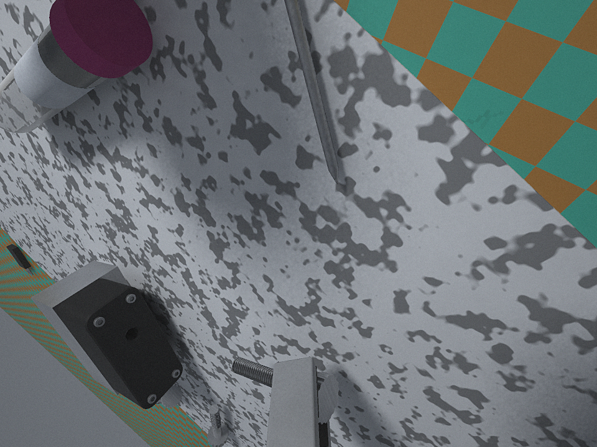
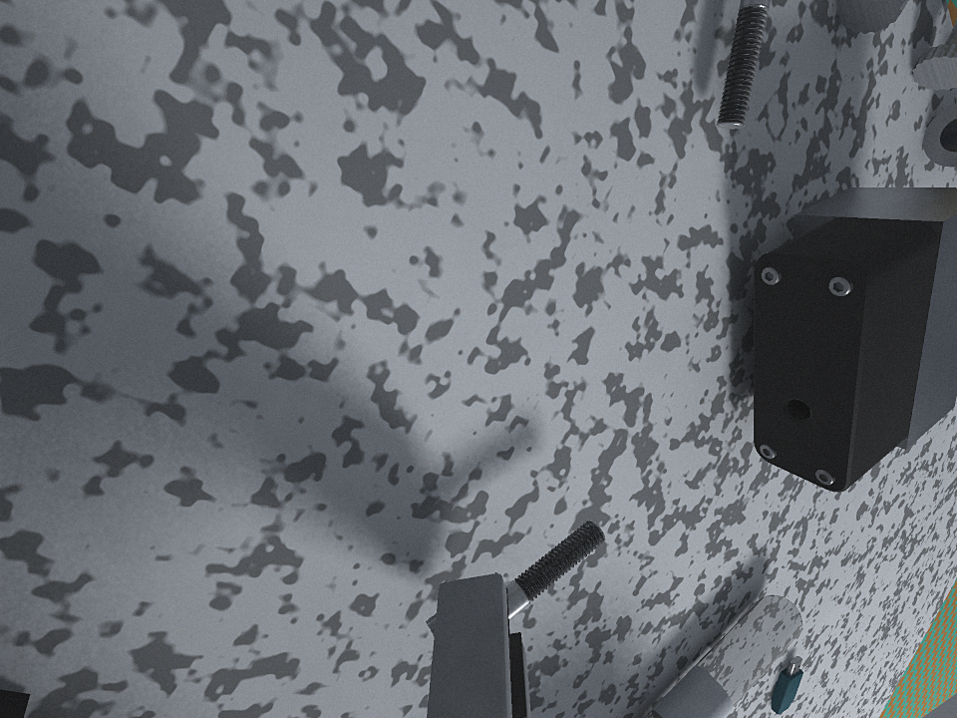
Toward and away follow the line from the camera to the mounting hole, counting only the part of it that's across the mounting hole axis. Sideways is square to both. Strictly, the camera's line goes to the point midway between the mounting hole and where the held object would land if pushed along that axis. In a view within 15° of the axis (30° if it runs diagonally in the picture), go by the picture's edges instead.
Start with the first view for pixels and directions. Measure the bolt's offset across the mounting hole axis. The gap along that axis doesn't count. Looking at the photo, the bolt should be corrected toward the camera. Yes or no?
Yes

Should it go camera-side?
Yes.

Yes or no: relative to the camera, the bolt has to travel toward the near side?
Yes

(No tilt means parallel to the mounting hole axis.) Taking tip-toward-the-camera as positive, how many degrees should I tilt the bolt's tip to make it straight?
4 degrees

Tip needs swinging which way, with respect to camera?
Toward the camera.

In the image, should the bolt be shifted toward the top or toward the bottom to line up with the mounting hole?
Toward the bottom

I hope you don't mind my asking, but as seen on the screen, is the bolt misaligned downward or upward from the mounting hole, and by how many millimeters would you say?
Upward, 5.0 mm

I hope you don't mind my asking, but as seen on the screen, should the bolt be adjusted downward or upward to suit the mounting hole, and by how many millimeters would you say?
Downward, 5.0 mm
